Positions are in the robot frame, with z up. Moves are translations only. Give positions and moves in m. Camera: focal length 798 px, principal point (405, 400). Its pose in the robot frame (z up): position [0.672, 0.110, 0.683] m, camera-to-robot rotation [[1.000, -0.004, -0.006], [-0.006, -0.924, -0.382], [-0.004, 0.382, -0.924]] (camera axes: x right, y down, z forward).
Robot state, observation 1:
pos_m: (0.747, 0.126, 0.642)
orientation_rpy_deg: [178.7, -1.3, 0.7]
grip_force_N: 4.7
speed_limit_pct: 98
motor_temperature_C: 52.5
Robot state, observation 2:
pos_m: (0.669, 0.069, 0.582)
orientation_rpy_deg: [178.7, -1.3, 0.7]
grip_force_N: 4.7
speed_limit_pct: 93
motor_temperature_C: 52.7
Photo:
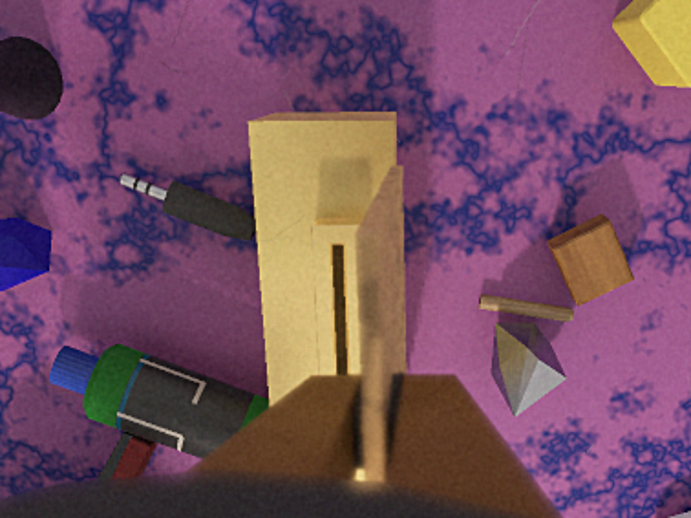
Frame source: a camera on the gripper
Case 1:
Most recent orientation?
[178.7, -1.3, 0.7]

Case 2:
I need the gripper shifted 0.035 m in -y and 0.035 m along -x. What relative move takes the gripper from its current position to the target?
(-0.035, -0.035, 0.000)
